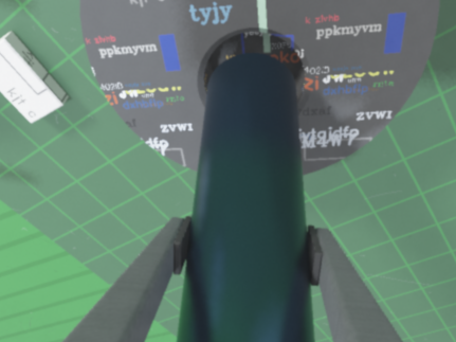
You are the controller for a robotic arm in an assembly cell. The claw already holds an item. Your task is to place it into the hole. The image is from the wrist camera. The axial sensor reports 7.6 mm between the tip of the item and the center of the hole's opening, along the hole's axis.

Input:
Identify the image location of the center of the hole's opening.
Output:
(253, 85)

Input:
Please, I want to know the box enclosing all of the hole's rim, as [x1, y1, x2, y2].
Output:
[203, 34, 305, 128]

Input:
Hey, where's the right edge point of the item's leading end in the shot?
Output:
(295, 95)

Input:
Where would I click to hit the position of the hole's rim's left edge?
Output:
(203, 82)

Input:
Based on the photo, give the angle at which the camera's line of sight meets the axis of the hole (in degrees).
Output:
28°

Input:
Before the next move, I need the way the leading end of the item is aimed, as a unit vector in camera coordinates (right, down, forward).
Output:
[0.05, -0.78, 0.62]

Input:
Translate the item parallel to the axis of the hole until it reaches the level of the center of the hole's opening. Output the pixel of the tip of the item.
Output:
(252, 81)

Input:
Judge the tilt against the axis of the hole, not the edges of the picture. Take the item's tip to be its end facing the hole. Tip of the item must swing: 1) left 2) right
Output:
2

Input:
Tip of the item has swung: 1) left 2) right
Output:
1

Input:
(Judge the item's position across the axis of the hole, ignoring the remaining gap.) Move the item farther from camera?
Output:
Yes

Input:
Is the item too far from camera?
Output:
No

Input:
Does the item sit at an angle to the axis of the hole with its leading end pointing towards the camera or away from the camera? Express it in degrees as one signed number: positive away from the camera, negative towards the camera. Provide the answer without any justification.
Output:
-7

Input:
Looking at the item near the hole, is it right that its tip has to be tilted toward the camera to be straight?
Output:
No
